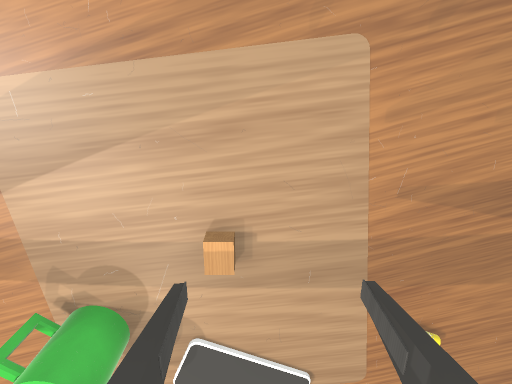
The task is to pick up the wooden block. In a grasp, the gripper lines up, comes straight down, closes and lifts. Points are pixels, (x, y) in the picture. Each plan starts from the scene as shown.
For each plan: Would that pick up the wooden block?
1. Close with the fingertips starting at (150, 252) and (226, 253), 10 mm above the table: No.
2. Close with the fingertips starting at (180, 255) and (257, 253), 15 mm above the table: Yes.
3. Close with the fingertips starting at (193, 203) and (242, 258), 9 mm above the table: No.
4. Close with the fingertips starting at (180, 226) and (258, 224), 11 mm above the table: No.
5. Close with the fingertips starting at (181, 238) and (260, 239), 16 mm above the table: Yes.
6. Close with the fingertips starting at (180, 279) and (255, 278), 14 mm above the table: No.
